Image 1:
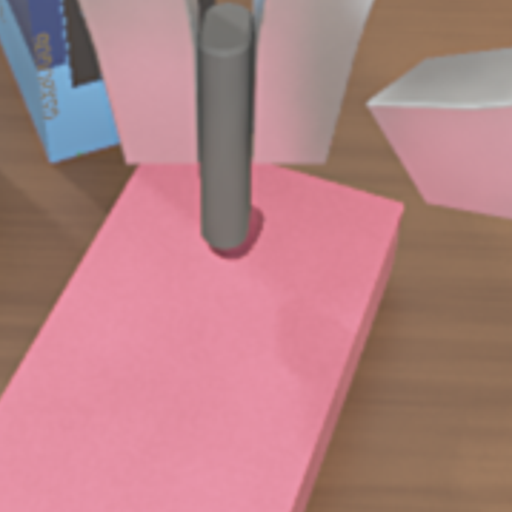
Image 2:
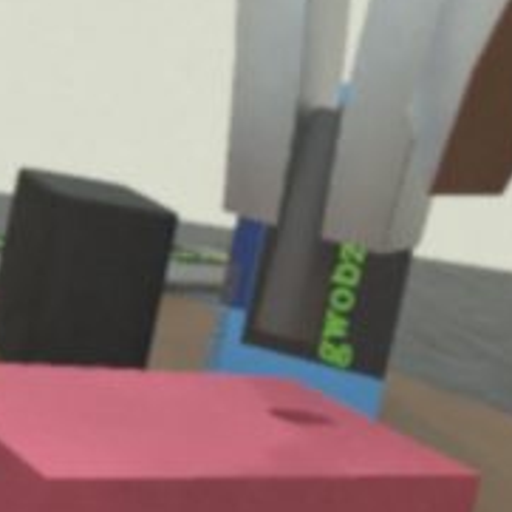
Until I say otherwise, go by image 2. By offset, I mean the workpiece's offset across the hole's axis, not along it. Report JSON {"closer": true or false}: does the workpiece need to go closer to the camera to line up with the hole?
{"closer": false}
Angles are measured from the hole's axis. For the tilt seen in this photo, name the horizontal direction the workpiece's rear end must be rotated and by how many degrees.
Left, 2°
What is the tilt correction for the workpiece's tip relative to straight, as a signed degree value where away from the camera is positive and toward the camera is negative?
+7°
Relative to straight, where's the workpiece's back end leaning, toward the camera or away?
It's leaning away from the camera.
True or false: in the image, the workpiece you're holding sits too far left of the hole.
True
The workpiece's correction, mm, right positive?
4 mm
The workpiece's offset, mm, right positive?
-4 mm
